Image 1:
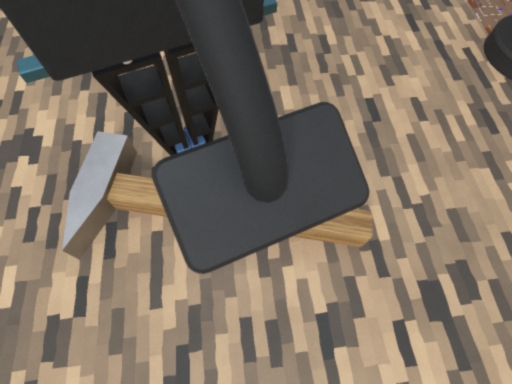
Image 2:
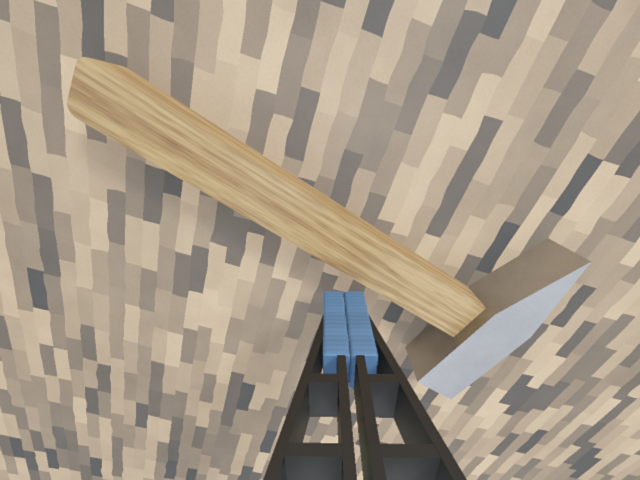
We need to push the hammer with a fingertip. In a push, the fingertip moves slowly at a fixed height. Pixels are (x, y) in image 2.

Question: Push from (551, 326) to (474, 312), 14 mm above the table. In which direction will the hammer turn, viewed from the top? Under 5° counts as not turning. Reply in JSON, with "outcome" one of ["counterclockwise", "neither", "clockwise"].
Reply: {"outcome": "counterclockwise"}
